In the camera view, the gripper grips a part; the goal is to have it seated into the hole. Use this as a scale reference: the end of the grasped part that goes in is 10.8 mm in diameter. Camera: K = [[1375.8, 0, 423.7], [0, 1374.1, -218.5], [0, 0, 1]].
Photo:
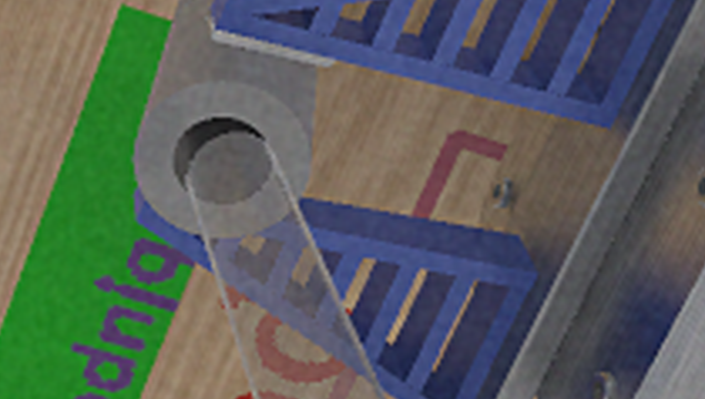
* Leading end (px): [230, 170]
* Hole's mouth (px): [222, 161]
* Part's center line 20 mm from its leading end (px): [266, 262]
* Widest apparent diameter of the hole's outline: 99 px
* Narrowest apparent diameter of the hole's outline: 87 px
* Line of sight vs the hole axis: 31 deg
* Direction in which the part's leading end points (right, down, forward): [-0.31, -0.22, 0.92]
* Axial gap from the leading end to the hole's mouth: 10 mm
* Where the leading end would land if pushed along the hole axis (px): [237, 129]
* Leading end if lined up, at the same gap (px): [214, 204]
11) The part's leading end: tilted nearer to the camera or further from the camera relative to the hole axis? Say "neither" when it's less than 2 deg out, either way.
Further
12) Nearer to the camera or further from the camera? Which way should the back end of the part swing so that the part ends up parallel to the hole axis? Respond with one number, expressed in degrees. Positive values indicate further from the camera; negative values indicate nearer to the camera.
5
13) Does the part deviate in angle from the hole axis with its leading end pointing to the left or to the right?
Left
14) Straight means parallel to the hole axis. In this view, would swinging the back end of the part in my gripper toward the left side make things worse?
No
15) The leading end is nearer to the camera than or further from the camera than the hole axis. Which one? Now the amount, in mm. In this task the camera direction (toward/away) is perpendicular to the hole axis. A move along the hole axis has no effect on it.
5 mm nearer
